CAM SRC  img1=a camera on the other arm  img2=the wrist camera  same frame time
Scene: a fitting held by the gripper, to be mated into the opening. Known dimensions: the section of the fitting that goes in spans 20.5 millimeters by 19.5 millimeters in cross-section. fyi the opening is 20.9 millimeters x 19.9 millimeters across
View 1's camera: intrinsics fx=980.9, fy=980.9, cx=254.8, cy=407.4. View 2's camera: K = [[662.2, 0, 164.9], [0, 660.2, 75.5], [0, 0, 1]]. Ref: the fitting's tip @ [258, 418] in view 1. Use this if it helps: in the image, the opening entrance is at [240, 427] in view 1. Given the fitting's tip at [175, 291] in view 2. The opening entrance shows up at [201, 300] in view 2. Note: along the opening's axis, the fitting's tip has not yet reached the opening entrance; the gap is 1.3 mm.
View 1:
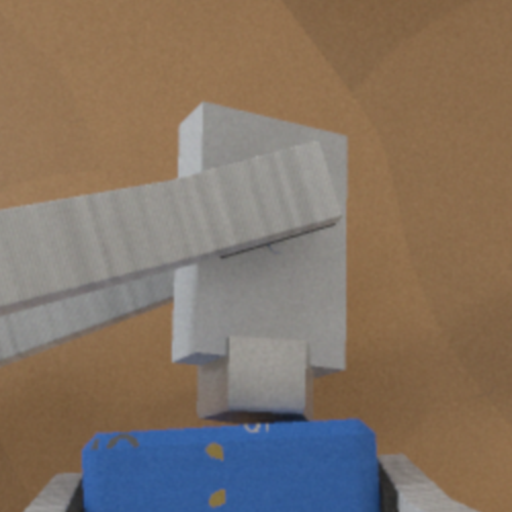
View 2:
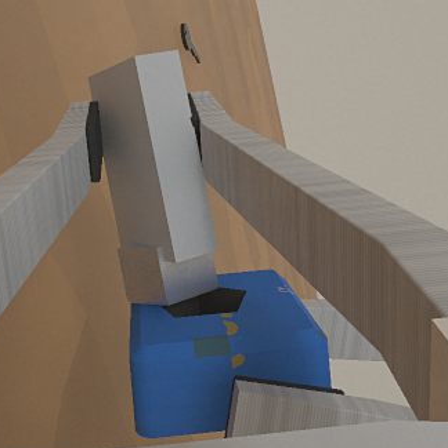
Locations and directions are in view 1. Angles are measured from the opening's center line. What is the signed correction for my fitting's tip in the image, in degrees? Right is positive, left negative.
4°
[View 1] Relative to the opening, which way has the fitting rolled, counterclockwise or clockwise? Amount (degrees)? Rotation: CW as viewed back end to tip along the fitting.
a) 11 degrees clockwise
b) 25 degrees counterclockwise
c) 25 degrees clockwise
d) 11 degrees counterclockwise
b
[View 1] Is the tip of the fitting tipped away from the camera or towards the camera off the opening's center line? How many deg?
Towards, 7 degrees
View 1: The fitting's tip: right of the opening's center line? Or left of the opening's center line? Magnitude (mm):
Right, 3.1 mm
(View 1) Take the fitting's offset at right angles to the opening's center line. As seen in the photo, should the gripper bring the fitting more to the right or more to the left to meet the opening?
It should bring it more to the left.
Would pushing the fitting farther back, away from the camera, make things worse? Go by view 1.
Yes
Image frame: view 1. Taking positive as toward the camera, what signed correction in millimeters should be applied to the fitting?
+5.6 mm
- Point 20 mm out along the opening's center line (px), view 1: [233, 306]
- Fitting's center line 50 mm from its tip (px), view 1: [264, 139]
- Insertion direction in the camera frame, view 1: [0.06, 1.00, -0.03]
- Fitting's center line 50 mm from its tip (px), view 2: [131, 72]
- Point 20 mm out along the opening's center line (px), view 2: [194, 208]
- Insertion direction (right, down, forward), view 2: [0.08, 1.00, 0.00]
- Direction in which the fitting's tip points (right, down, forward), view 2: [0.20, 0.98, -0.08]
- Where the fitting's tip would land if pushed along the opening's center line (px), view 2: [175, 297]
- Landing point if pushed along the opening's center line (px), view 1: [258, 426]
